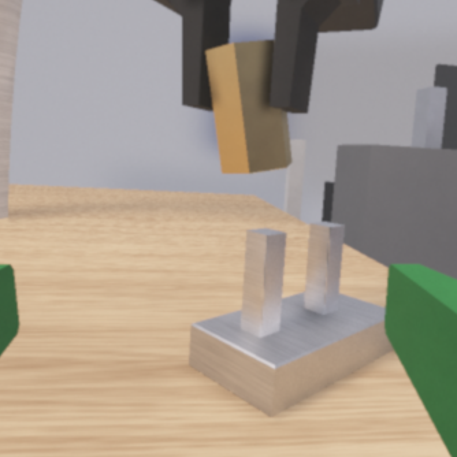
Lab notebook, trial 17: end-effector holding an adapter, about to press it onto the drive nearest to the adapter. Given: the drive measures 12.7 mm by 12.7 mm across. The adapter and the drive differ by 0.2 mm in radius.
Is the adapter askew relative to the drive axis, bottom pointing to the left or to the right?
right

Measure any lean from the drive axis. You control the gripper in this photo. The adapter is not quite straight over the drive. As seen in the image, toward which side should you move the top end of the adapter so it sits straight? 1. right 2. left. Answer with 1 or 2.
1

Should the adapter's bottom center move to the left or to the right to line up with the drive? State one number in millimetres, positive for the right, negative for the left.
5.4

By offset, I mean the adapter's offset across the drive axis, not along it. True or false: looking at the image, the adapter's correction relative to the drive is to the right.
True

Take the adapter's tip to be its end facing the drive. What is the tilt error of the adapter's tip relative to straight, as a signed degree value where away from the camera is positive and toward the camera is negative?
+5°

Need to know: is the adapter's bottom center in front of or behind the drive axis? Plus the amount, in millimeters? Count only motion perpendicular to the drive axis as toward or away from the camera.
Can't tell exactly from this view: somewhere between 12.0 mm in front and 3.0 mm behind. A closer look or another angle would help.

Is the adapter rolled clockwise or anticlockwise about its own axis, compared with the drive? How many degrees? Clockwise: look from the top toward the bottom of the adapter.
anticlockwise, 2°

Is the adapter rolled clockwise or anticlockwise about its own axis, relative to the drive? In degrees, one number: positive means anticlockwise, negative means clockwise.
2
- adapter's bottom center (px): [257, 168]
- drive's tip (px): [266, 231]
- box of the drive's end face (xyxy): [245, 227, 287, 235]
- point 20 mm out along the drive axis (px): [269, 185]
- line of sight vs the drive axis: 80°
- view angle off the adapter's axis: 83°

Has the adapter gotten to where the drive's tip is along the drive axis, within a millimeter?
no
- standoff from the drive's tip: 27.0 mm
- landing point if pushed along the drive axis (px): [253, 233]
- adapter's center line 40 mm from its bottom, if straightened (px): [264, 68]
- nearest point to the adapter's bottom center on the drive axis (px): [270, 168]
